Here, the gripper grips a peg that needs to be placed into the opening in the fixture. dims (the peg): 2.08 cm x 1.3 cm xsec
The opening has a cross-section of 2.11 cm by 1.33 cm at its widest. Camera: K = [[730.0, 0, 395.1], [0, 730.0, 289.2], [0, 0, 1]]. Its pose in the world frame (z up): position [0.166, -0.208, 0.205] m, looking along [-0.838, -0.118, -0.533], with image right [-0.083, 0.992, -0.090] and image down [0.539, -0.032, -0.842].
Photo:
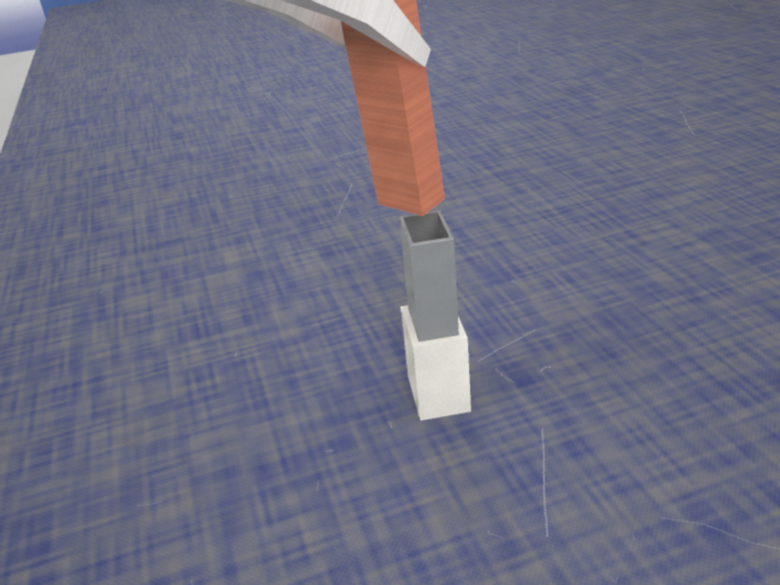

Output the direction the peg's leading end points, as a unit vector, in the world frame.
[-0.07, 0.07, -1.00]
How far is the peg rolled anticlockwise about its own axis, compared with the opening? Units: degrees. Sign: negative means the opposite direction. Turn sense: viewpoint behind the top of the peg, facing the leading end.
+41
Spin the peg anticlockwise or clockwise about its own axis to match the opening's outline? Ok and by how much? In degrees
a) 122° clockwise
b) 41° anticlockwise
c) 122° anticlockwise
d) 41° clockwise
d
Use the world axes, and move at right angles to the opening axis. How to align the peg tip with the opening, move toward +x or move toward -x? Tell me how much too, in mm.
0.3 mm +x
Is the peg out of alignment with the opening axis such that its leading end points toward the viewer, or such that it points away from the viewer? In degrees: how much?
4° away
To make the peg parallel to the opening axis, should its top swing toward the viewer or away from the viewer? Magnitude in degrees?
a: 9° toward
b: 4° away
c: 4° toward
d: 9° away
b
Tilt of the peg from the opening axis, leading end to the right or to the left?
right
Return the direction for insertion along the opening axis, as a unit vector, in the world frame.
[0.00, 0.00, -1.00]
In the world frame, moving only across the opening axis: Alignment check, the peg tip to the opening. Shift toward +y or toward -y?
+y
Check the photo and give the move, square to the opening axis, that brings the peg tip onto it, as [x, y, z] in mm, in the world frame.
[0.3, 4.5, 0.0]
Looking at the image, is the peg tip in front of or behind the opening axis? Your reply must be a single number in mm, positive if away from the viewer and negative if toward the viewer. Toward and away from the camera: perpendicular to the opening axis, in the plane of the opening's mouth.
+0.8
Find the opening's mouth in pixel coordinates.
[425, 227]
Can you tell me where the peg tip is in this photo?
[411, 201]
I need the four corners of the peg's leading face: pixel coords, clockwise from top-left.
[378, 204], [400, 187], [444, 198], [423, 216]
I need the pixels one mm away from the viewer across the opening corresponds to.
1.3
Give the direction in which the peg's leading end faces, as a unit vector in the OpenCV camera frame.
[0.16, 0.80, 0.58]
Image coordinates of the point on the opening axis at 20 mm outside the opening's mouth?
[421, 176]
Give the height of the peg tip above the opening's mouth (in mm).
10.4
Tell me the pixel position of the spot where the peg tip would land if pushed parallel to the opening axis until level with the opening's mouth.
[413, 227]
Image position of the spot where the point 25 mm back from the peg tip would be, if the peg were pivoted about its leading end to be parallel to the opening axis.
[405, 135]
